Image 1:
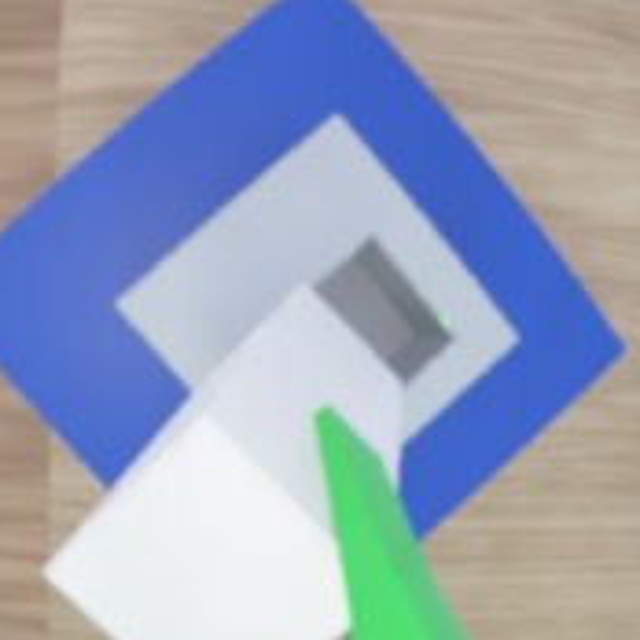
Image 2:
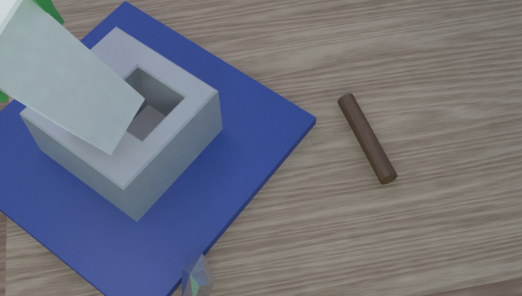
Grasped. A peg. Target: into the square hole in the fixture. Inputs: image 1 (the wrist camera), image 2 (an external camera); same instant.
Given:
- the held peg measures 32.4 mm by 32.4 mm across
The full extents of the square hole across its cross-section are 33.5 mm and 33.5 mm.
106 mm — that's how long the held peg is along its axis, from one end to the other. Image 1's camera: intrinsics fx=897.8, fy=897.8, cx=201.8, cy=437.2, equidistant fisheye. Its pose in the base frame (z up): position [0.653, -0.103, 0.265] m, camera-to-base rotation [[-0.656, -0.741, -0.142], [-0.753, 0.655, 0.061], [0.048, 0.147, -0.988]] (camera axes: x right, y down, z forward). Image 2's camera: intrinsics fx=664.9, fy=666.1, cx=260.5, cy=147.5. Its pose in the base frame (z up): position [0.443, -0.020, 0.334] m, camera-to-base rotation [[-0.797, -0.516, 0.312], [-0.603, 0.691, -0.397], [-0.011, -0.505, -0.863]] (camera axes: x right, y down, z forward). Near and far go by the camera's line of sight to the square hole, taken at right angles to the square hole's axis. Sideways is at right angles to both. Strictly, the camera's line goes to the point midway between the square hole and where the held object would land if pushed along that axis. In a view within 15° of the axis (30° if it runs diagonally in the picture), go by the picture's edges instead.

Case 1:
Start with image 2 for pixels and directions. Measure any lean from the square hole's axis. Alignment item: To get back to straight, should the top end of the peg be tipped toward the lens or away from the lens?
The top end should be tipped 8° away from the lens.

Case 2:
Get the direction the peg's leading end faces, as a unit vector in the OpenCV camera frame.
[0.24, 0.28, 0.93]

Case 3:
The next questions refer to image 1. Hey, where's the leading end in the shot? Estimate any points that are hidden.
[304, 378]

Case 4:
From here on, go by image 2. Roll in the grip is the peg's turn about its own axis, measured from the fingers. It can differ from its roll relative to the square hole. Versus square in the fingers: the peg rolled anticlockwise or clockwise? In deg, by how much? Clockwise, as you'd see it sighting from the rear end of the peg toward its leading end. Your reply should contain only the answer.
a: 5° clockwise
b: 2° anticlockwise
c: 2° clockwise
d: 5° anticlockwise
d

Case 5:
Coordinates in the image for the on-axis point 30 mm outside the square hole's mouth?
[129, 66]

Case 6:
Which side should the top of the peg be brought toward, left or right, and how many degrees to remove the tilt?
Right, 17°

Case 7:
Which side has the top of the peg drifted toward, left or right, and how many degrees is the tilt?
Left, 17°

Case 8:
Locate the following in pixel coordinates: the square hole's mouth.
[139, 101]

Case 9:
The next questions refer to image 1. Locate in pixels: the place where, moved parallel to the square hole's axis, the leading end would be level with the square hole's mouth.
[298, 374]

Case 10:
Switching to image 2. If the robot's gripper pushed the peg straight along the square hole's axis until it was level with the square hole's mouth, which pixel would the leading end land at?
[108, 124]

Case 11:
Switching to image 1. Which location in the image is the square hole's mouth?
[367, 331]

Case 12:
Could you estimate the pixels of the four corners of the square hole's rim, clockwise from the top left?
[273, 324], [374, 237], [456, 339], [359, 426]

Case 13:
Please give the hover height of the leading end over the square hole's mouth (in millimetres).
10.0 mm

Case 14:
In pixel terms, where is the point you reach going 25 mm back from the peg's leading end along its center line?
[291, 408]

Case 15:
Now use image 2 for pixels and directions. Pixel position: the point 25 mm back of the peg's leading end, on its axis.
[79, 96]

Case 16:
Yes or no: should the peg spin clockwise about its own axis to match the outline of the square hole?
yes

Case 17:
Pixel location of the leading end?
[104, 114]

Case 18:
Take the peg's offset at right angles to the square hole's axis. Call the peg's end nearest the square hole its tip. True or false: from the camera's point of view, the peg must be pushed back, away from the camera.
True

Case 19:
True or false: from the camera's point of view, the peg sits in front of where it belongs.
True

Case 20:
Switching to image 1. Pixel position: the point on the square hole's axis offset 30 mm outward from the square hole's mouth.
[398, 336]

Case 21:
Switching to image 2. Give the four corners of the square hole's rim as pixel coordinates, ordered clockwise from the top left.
[94, 107], [137, 66], [184, 96], [141, 140]
